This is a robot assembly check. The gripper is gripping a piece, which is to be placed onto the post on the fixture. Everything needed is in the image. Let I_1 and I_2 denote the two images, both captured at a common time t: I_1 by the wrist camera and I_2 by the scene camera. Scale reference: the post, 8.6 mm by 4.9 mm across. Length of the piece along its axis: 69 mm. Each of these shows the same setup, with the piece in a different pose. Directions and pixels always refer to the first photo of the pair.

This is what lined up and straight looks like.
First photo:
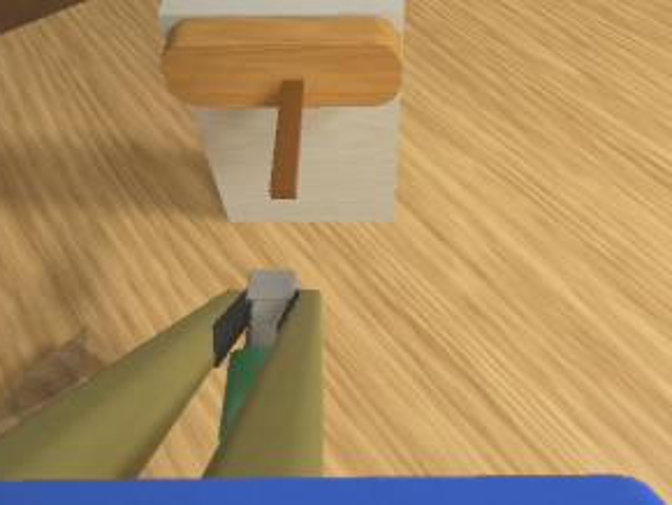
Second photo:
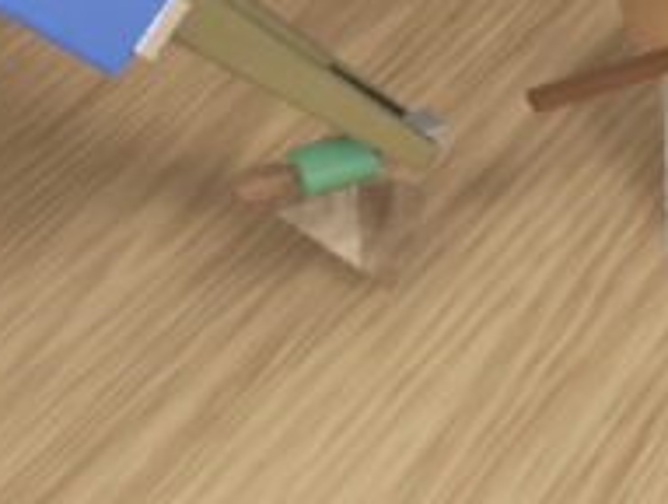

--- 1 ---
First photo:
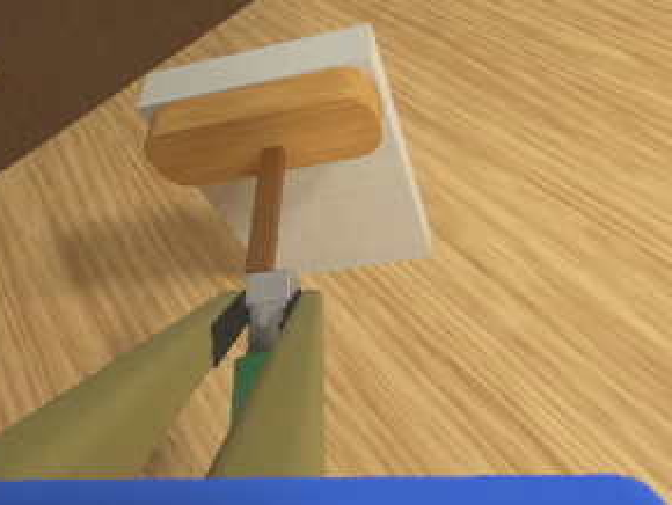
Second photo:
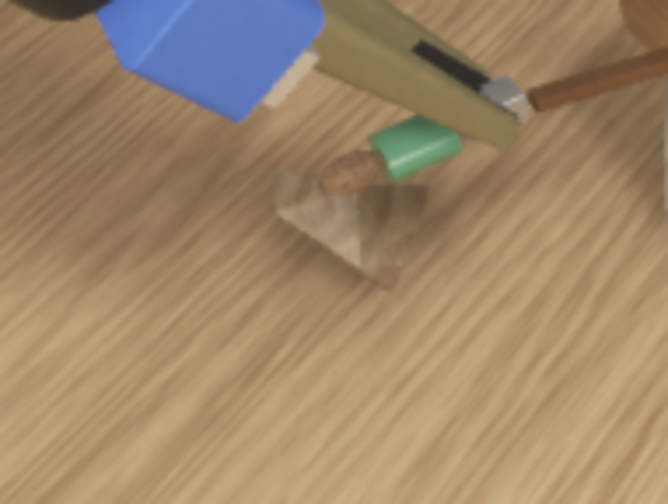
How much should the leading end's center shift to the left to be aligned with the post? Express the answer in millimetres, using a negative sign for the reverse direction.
4.6
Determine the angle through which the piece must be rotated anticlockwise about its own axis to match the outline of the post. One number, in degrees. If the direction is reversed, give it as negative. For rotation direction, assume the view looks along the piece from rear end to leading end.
2
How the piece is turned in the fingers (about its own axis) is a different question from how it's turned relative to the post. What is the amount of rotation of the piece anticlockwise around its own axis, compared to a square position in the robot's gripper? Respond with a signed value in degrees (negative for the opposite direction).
12
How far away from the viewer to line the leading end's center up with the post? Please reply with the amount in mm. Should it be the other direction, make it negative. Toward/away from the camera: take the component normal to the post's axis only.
12.2
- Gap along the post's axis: 8.1 mm
